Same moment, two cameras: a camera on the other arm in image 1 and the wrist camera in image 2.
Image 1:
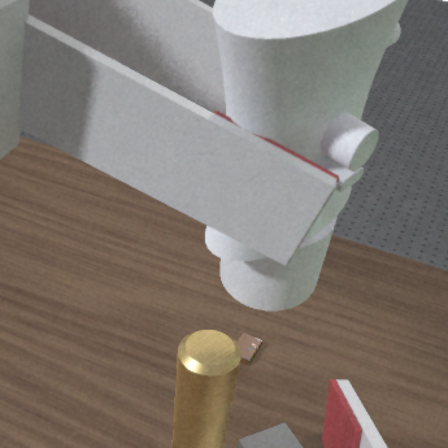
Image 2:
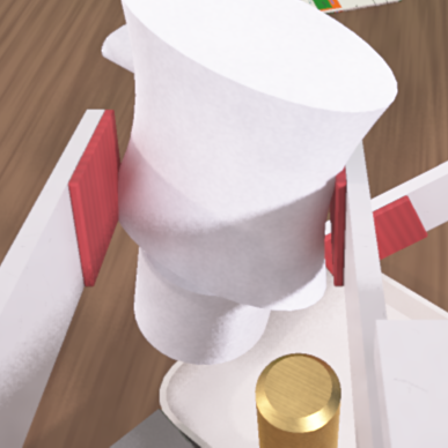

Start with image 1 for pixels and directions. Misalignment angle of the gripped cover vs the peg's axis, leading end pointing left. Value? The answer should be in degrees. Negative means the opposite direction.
-1
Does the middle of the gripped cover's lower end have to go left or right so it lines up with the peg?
left
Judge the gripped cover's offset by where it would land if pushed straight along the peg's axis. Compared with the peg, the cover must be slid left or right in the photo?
Left
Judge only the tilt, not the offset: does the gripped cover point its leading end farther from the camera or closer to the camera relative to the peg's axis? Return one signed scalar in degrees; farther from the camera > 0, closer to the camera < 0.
11
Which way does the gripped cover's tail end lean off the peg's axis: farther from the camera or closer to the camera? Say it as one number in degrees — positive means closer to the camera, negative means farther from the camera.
11
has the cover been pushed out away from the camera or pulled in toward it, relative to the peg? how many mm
pushed out away from the camera, 17.5 mm
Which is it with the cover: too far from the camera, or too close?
Too far from the camera, 17.5 mm.
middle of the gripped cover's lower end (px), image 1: [268, 273]
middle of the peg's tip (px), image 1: [210, 346]
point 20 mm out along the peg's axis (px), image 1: [217, 289]
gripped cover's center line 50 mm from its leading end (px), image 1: [302, 92]
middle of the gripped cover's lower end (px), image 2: [202, 305]
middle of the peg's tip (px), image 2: [298, 386]
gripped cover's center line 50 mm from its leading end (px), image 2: [236, 123]
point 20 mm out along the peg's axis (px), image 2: [298, 331]
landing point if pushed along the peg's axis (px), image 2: [208, 344]
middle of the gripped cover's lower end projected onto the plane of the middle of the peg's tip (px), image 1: [259, 312]
